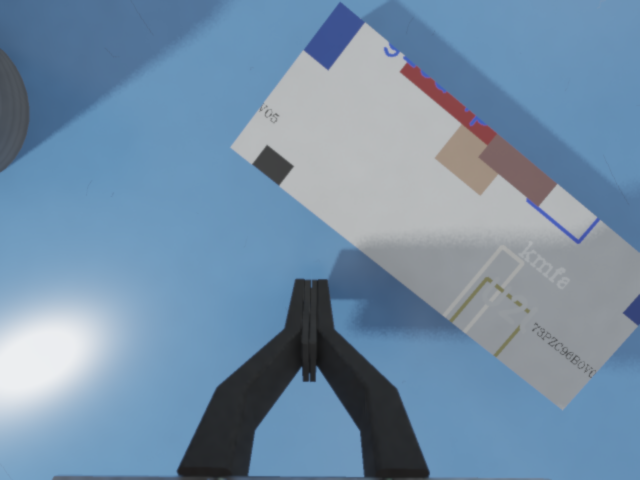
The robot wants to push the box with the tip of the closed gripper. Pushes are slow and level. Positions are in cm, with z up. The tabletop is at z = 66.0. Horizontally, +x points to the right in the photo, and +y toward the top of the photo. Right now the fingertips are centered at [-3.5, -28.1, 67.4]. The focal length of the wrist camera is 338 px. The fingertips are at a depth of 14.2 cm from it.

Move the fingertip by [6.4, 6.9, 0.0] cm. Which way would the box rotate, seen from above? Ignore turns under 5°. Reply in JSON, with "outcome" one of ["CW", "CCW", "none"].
{"outcome": "CW"}

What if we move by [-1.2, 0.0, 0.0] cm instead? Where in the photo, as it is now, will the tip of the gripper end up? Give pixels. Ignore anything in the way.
[282, 298]

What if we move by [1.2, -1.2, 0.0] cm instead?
[340, 326]

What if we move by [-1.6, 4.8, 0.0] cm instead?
[272, 183]

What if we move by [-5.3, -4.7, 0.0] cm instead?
[188, 403]
